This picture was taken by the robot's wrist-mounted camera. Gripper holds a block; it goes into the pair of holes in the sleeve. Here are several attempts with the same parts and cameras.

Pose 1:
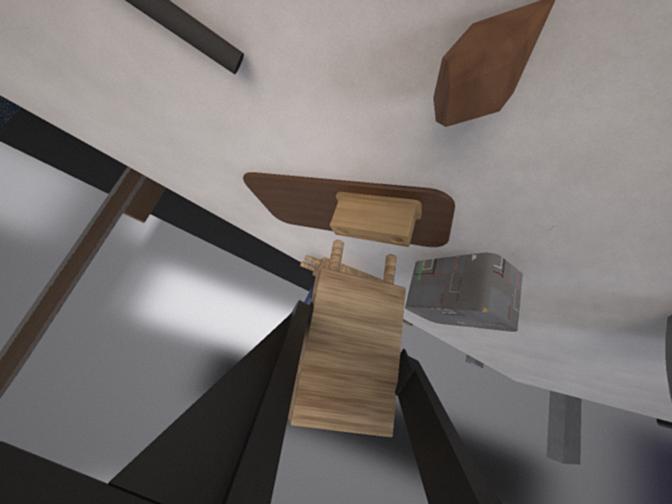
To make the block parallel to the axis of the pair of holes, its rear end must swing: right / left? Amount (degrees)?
left, 8°
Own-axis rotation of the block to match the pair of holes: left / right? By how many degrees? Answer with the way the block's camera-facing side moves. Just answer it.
left, 33°
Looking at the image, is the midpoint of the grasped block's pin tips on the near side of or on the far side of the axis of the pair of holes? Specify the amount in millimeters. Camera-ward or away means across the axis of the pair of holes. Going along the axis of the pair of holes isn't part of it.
far side, 2.5 mm
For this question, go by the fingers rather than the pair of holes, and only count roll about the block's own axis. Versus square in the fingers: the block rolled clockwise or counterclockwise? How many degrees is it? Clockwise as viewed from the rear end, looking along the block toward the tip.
clockwise, 1°
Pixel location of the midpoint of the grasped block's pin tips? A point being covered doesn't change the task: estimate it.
(365, 248)
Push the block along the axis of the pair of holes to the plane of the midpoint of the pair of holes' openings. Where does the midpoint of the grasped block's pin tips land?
(369, 238)
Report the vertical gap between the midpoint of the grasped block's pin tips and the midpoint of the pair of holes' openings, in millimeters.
5.5 mm

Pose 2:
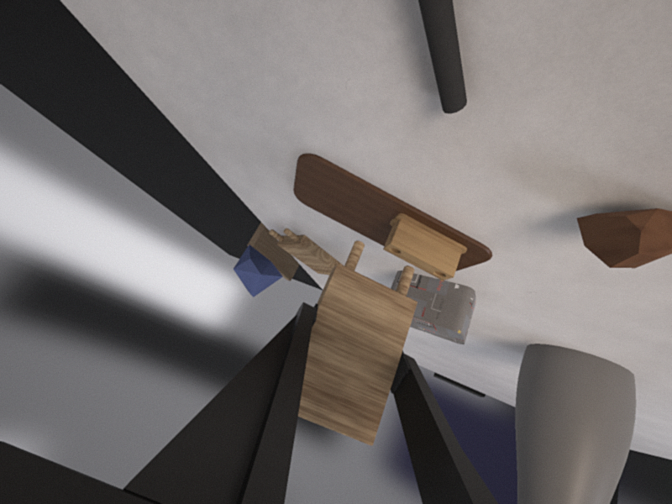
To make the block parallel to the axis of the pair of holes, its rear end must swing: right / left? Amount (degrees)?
left, 2°
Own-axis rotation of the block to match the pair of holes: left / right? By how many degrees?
left, 2°
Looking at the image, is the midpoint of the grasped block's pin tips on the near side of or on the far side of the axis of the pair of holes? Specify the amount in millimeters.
near side, 15.8 mm
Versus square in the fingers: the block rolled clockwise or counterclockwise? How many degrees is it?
0°
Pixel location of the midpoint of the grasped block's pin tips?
(385, 255)
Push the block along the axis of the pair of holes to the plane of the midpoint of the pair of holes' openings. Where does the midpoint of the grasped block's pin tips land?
(391, 239)
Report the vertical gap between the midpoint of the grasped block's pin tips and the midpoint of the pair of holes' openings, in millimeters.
8.7 mm

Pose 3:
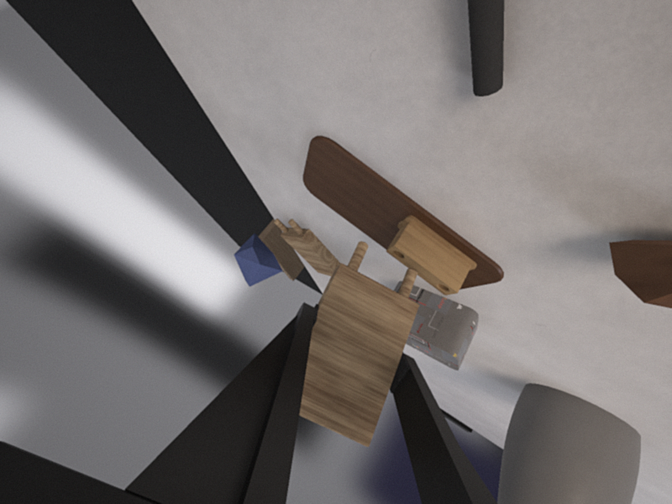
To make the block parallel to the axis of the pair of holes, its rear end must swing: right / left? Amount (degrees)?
left, 9°
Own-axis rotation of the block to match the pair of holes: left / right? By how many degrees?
left, 1°
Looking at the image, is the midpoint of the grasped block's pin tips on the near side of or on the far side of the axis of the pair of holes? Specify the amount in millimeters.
near side, 5.2 mm
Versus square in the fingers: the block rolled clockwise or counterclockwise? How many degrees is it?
counterclockwise, 1°
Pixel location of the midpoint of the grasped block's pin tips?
(388, 256)
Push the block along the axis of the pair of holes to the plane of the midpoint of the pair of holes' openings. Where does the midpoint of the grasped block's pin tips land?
(392, 250)
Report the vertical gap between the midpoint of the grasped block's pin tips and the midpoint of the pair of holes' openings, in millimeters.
4.1 mm

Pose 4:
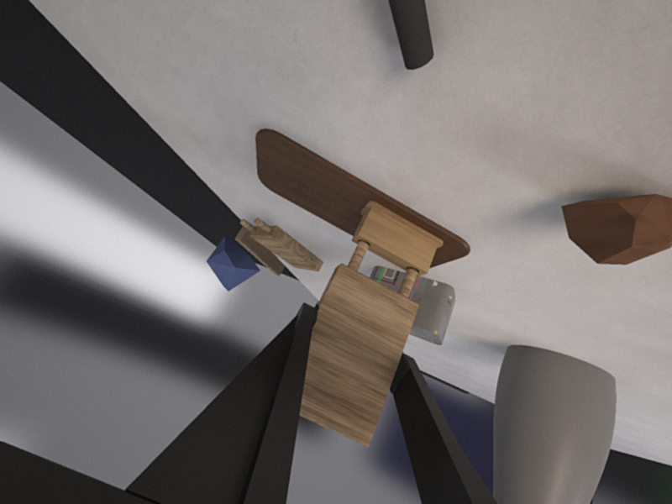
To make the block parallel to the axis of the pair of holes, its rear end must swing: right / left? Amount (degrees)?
0°
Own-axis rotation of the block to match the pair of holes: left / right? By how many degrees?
0°
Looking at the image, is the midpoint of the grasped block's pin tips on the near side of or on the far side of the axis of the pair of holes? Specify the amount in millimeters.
0.0 mm
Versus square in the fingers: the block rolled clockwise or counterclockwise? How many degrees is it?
0°
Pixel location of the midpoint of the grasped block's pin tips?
(388, 256)
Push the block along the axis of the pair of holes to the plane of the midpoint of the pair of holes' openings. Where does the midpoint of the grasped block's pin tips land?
(388, 256)
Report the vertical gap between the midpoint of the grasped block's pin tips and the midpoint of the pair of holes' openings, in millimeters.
0.2 mm

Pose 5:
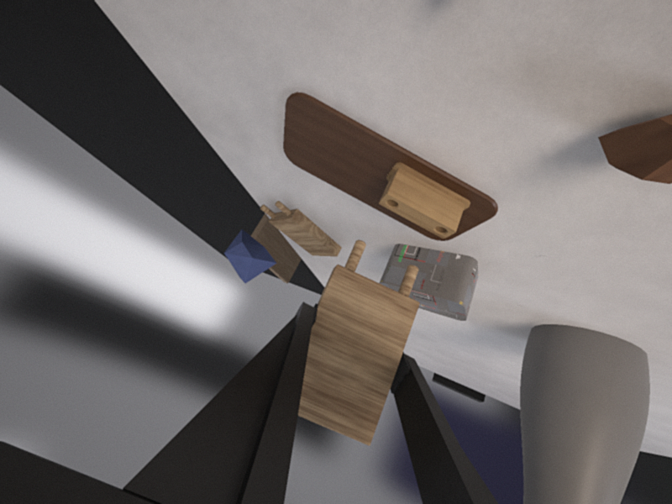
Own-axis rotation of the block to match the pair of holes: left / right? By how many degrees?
right, 1°
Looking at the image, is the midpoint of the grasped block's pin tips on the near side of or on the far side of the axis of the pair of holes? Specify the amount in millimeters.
far side, 1.5 mm
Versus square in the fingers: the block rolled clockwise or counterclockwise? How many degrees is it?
counterclockwise, 3°
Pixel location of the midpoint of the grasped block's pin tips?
(387, 254)
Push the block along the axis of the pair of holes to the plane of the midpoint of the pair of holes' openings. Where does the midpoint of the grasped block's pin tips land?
(404, 214)
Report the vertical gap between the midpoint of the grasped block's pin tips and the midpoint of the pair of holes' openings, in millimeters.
21.9 mm

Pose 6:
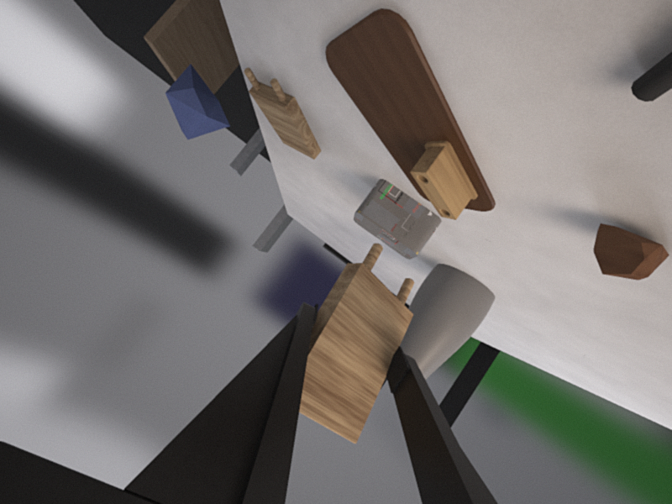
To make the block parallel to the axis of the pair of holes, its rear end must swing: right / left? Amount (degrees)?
left, 7°
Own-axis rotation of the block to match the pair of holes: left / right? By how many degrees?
right, 9°
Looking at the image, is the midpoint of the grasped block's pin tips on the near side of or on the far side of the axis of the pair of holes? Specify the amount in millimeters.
near side, 5.4 mm
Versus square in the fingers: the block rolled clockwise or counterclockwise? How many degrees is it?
clockwise, 23°
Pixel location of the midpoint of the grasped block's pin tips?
(395, 263)
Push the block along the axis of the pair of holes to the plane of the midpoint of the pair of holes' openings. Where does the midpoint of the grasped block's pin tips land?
(442, 196)
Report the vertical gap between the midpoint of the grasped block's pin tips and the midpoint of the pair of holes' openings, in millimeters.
40.0 mm

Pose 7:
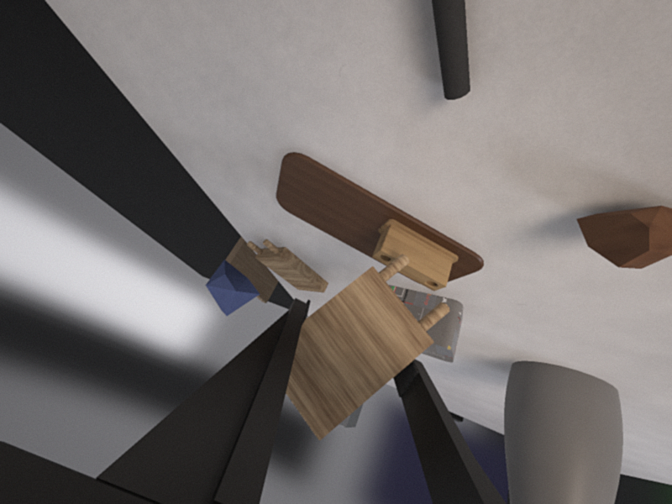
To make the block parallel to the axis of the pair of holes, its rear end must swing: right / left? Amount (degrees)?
right, 31°
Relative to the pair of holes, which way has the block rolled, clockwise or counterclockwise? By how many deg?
counterclockwise, 6°
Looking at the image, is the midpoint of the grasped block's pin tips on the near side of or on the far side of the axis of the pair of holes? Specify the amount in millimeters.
near side, 9.8 mm
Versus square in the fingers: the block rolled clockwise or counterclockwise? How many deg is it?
counterclockwise, 11°
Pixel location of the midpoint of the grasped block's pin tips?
(426, 281)
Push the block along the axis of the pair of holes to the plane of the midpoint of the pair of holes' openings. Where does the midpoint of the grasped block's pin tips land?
(430, 267)
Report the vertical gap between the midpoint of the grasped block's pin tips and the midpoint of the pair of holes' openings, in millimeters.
6.9 mm

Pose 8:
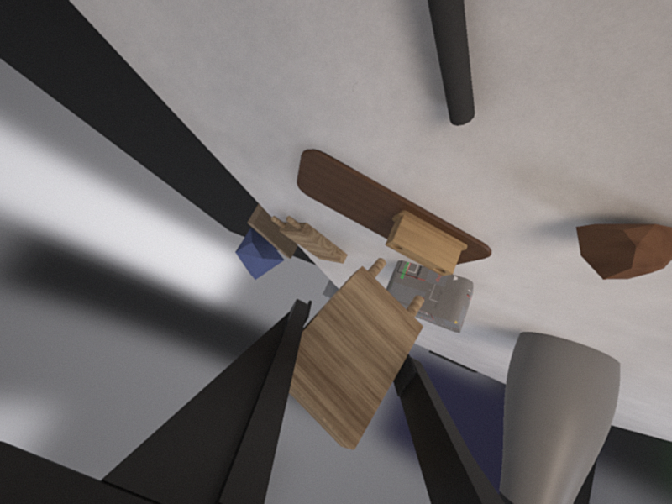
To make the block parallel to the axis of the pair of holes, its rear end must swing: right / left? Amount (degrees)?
right, 10°
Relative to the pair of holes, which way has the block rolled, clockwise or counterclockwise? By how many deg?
0°
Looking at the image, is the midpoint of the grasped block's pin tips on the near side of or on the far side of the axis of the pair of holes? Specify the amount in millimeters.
near side, 3.6 mm
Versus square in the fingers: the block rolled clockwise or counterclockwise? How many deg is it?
clockwise, 3°
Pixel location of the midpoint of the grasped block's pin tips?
(401, 279)
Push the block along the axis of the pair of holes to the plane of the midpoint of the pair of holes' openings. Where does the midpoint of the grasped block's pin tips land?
(411, 254)
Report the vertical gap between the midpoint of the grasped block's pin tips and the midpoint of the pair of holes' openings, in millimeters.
14.5 mm
